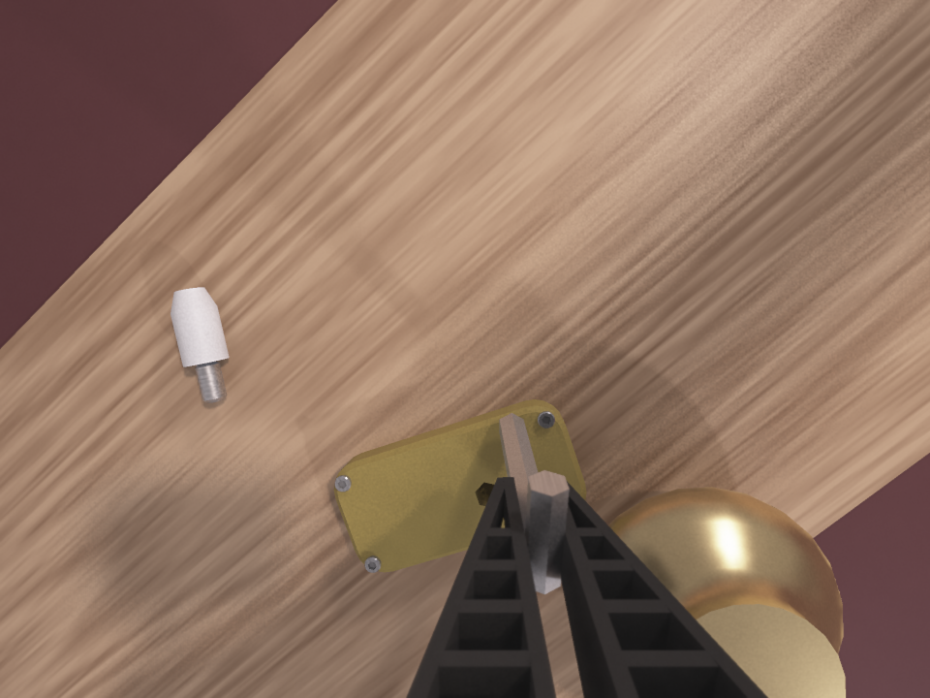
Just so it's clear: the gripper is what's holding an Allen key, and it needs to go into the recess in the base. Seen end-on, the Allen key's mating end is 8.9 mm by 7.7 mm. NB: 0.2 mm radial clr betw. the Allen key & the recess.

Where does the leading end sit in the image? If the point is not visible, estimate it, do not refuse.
(511,424)
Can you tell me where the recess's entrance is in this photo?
(488,495)
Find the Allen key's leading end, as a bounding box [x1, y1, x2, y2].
[500, 414, 521, 433]
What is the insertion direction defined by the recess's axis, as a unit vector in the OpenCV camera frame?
[0.08, -0.11, 0.99]
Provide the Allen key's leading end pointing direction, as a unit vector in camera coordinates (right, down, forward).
[-0.04, -0.38, 0.93]
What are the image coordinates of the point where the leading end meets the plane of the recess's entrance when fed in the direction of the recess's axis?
(511,421)
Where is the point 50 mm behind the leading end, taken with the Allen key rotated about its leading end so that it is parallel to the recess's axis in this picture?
(511,477)
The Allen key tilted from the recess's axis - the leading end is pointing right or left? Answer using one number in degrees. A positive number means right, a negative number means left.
-7
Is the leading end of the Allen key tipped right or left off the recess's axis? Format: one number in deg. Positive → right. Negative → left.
-7
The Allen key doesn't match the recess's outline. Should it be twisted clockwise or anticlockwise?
anticlockwise
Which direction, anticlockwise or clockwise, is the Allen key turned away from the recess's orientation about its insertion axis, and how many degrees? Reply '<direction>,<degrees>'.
clockwise,20
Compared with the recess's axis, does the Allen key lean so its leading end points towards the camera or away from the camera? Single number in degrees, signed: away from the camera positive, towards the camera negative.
-16
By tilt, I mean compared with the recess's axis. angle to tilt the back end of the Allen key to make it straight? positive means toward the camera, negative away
+16°
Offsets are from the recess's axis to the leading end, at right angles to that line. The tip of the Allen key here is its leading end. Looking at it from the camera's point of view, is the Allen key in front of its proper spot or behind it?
front
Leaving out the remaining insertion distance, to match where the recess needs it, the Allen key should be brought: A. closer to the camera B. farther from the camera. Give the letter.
B
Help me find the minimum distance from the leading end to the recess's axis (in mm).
26.3 mm
